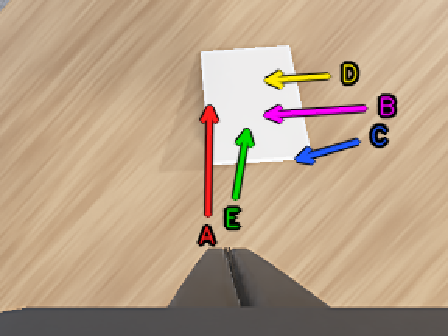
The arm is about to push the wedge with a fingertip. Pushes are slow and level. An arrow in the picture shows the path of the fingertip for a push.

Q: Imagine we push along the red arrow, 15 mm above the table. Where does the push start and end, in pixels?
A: From (208, 214) to (209, 108)

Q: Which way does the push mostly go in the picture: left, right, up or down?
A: up

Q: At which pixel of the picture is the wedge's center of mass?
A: (251, 115)

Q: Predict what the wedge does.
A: It slides, and turns clockwise by about 40° (seen from above).
